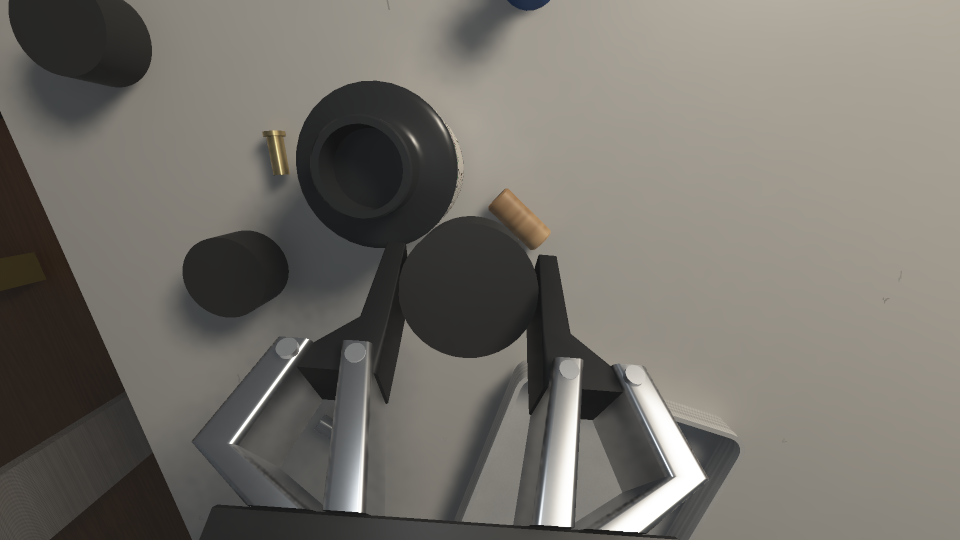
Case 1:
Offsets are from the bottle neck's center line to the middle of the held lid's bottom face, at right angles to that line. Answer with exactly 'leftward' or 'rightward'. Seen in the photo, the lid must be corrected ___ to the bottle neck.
leftward

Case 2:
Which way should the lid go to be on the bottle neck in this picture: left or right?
left

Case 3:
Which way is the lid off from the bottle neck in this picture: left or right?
right

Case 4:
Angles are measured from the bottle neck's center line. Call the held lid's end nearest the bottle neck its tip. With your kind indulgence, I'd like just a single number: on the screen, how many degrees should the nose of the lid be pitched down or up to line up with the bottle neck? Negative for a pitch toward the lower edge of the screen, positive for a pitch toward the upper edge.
+2°

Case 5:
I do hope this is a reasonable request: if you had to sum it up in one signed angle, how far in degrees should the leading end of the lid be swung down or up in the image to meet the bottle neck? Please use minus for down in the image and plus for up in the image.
+2°

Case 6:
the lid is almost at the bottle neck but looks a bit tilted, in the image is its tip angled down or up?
its tip is angled down.

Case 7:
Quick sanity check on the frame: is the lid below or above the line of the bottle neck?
Below
